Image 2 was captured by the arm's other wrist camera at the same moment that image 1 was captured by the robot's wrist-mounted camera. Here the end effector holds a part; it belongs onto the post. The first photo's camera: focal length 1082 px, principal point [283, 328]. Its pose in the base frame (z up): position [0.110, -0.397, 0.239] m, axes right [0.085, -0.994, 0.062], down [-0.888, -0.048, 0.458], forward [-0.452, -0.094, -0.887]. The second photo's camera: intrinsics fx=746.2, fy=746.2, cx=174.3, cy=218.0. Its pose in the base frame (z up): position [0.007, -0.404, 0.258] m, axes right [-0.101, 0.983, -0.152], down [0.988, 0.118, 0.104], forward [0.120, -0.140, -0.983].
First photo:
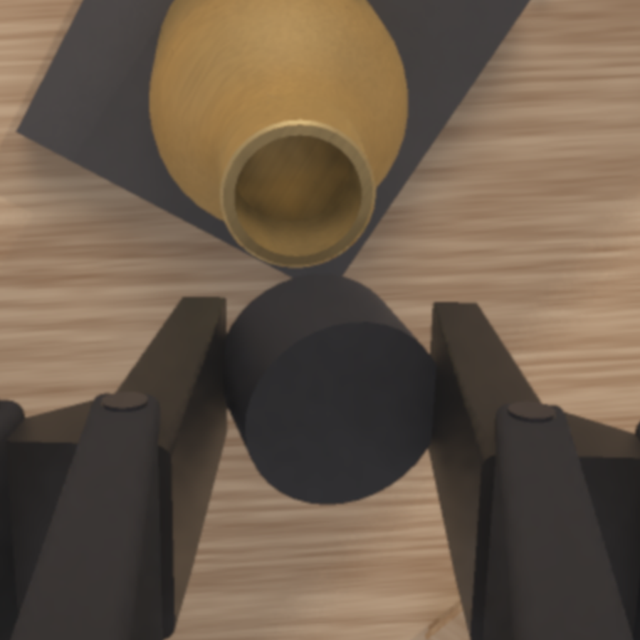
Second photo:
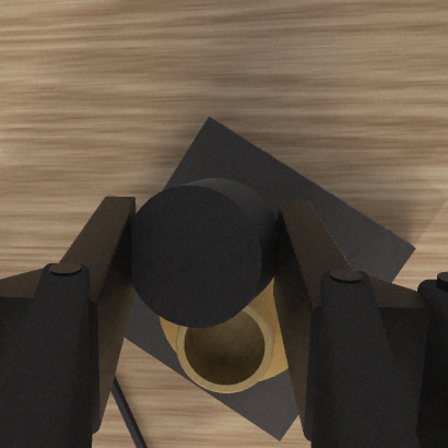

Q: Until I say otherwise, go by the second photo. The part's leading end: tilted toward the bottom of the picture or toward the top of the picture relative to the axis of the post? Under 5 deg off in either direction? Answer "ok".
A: ok
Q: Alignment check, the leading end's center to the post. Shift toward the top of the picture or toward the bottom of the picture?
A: Down
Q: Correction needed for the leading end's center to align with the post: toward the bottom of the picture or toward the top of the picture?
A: Down
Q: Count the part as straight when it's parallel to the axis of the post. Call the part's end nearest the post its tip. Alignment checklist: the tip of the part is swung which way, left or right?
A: right
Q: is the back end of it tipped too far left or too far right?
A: left
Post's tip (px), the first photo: [298, 197]
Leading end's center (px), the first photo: [309, 360]
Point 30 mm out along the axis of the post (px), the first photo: [316, 283]
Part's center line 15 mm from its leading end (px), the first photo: [340, 407]
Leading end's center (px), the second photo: [217, 242]
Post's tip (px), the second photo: [224, 345]
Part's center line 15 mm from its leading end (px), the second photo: [195, 254]
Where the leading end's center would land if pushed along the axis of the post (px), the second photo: [219, 239]
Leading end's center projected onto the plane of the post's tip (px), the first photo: [307, 345]
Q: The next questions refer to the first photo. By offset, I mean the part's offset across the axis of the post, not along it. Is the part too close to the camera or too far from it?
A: Too far
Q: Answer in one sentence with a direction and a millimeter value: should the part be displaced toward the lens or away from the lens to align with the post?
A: It should be displaced 24.4 mm toward the lens.
